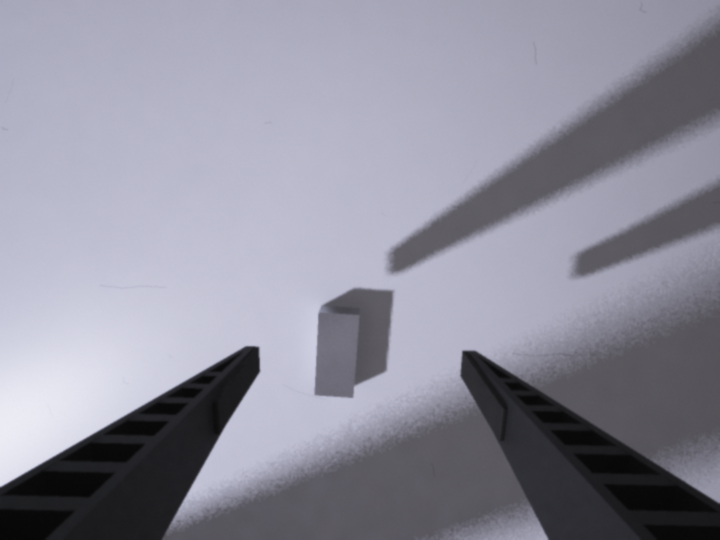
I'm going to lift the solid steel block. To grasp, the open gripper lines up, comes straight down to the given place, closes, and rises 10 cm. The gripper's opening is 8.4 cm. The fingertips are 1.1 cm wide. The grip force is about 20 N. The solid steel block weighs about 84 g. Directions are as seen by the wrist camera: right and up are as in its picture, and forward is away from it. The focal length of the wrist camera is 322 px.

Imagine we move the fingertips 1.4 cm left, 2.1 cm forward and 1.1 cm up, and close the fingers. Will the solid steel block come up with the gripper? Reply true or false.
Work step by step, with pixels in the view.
Open fingertips: (245, 323) and (418, 326)
Their height above the table: 1.6 cm
Way in: clear.
Between the pads: nothing. They close 0.5 cm short of it.
Answer: false

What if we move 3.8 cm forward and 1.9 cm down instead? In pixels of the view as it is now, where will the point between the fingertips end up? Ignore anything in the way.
(360, 375)
